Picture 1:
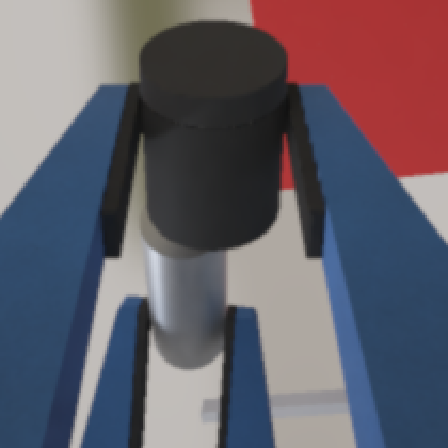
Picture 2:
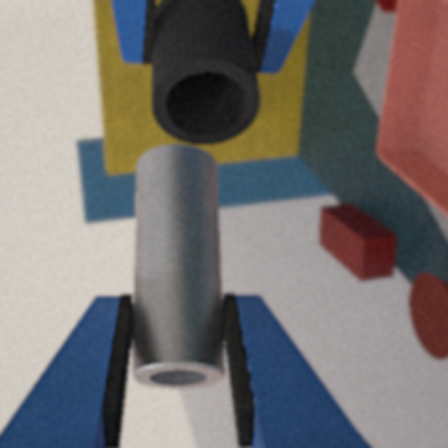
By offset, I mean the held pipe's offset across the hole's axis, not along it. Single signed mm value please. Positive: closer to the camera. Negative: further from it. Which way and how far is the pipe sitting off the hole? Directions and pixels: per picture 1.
-8.1
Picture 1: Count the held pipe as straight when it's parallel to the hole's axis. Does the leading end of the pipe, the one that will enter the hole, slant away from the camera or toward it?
toward
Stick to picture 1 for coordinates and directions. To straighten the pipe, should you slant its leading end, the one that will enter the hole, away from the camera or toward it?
away
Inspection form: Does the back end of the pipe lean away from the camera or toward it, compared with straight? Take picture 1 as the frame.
The back end leans 12° away from the camera.
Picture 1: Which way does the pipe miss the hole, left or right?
left
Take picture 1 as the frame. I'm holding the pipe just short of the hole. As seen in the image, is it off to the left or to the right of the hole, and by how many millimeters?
To the left, 5.8 mm
